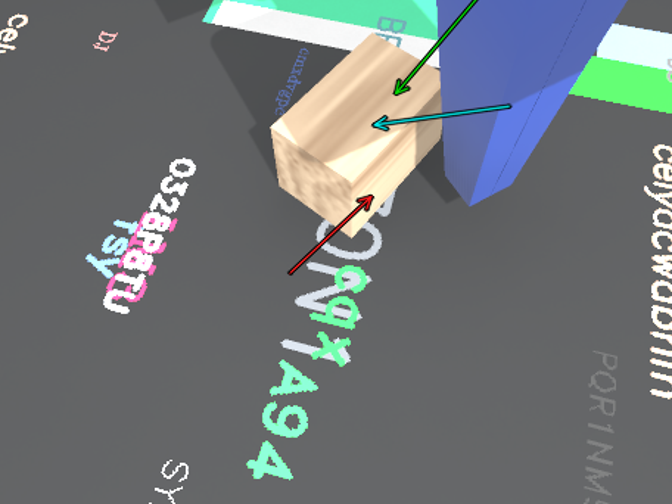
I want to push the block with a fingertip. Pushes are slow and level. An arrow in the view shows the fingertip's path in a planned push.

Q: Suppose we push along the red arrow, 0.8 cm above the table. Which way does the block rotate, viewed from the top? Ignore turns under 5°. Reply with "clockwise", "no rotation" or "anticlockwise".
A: anticlockwise
